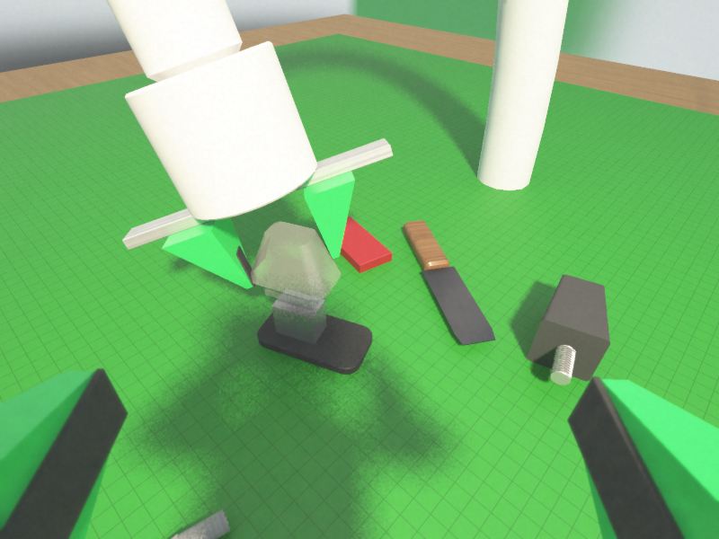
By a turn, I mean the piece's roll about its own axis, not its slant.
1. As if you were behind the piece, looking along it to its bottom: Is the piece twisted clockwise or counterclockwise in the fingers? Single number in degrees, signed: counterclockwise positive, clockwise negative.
-33

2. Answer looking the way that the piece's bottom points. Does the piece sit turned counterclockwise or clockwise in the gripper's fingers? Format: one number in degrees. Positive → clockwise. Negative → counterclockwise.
33
